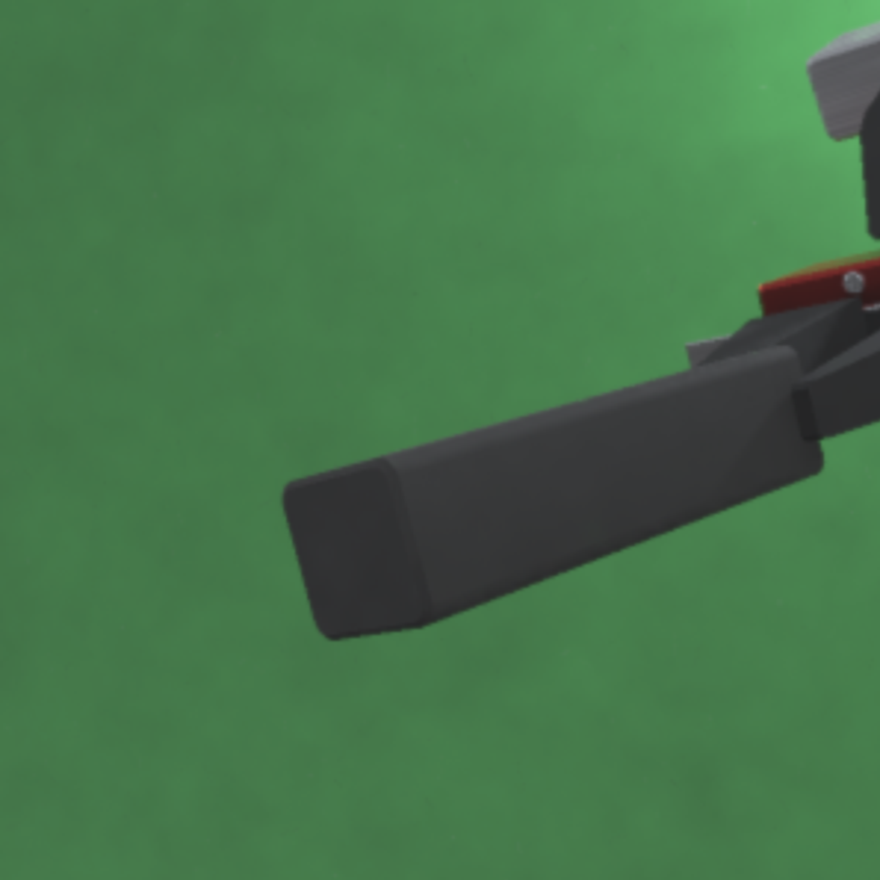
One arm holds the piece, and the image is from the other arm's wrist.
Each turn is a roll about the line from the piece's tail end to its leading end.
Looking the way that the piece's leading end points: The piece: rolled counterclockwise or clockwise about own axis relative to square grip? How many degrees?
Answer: Clockwise, 4°
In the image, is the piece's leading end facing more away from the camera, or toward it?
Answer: Toward
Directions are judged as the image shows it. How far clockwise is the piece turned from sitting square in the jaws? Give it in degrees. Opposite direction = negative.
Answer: -4
